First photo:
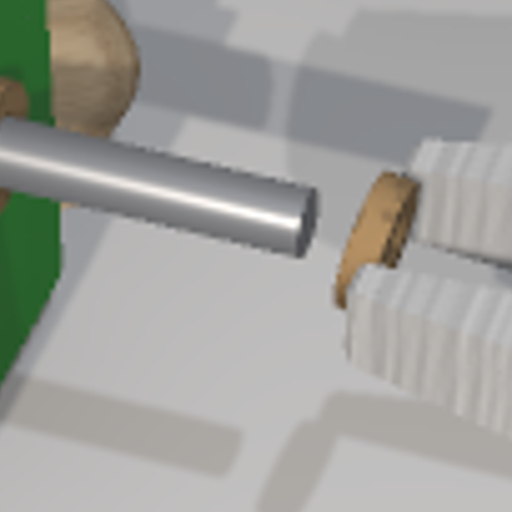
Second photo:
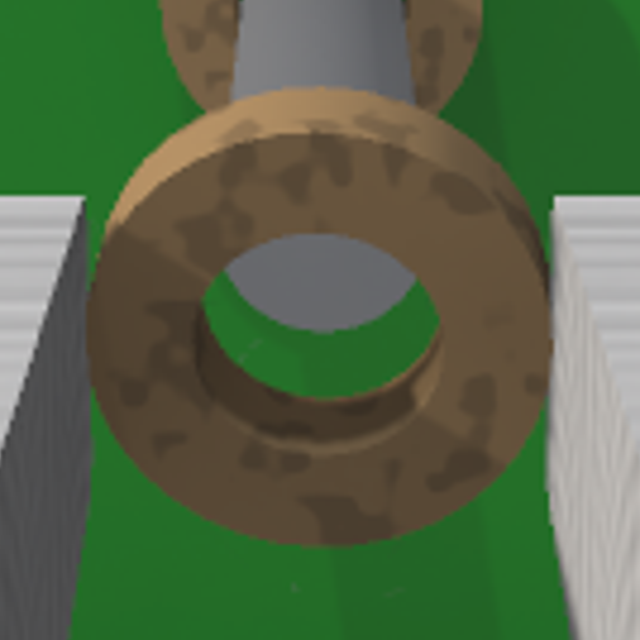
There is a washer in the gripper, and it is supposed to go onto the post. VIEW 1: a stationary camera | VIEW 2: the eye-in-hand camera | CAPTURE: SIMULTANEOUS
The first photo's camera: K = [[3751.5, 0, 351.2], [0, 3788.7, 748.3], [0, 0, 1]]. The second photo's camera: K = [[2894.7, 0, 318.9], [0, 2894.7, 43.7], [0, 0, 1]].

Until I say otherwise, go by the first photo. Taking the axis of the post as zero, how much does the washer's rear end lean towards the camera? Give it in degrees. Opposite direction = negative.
-4
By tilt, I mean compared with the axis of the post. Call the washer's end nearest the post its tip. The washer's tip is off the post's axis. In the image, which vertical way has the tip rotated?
Up
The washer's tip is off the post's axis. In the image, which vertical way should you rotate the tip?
Down
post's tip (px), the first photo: (308,223)
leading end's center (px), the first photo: (359,238)
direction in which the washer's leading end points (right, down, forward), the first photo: [-0.92, -0.37, 0.10]
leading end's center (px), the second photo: (323,291)
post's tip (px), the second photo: (323,230)
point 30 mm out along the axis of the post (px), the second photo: (324,483)
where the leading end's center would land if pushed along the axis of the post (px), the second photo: (322,238)
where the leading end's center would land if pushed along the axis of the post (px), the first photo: (308,225)
